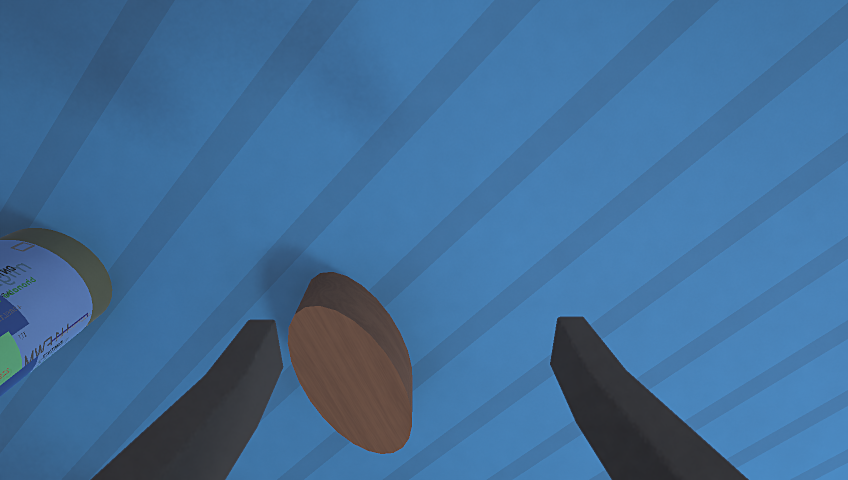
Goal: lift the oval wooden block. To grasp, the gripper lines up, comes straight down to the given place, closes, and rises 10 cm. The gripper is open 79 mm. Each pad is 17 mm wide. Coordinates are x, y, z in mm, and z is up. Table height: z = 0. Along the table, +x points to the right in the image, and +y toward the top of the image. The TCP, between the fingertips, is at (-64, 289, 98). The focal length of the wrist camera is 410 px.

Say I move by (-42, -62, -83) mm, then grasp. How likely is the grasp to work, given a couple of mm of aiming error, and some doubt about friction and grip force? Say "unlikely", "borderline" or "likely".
likely
